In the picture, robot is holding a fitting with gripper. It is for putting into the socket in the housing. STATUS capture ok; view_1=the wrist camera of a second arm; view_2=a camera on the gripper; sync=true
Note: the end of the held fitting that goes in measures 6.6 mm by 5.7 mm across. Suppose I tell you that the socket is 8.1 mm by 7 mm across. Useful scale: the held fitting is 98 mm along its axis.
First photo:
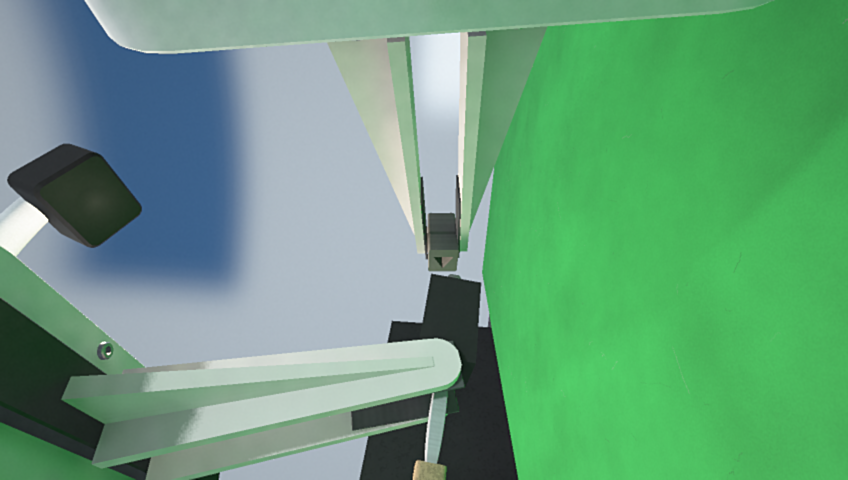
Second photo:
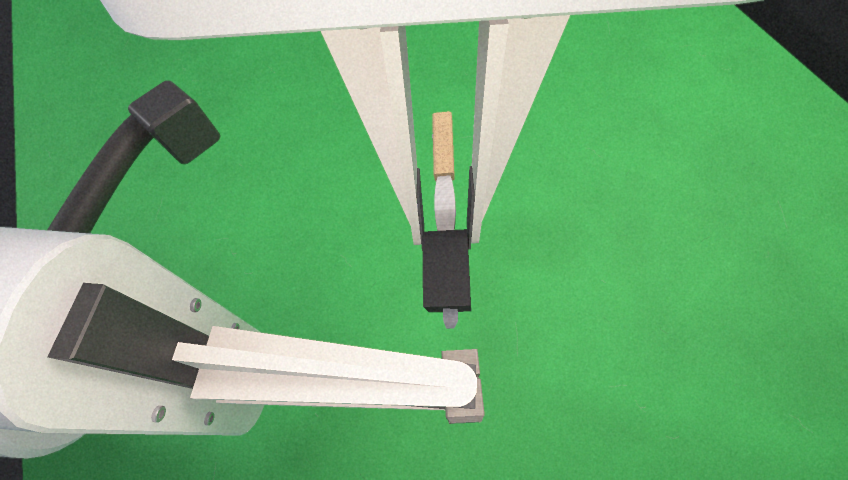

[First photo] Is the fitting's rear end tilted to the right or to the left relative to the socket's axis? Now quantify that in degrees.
Left, 10°

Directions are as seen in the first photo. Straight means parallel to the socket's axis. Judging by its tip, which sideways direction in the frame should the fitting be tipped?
Left

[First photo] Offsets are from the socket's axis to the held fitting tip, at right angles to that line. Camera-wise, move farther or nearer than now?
Farther

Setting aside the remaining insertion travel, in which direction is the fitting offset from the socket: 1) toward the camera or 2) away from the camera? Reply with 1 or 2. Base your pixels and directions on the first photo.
1

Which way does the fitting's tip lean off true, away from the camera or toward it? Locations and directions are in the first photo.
Toward

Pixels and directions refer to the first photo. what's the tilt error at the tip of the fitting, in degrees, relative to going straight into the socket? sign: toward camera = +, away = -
+2°

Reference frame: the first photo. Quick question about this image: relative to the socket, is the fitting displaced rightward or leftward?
It's displaced rightward.

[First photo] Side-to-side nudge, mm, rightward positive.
-4.0 mm
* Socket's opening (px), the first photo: [443, 260]
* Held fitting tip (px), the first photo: [454, 276]
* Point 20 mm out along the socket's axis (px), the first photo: [445, 300]
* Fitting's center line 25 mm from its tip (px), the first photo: [447, 333]
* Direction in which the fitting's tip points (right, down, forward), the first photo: [0.16, -0.73, 0.66]
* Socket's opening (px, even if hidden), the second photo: [459, 353]
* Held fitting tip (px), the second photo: [448, 328]
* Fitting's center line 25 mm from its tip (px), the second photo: [447, 267]
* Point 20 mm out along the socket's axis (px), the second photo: [454, 302]
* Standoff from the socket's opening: 10.6 mm
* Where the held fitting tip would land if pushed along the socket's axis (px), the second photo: [451, 355]
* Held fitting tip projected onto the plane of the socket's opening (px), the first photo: [452, 256]

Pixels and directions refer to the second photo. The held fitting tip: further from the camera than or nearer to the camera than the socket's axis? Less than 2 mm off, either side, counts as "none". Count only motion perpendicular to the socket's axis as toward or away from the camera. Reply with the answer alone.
Further

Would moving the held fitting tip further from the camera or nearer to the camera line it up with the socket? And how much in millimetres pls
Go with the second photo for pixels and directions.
Nearer, 3.6 mm
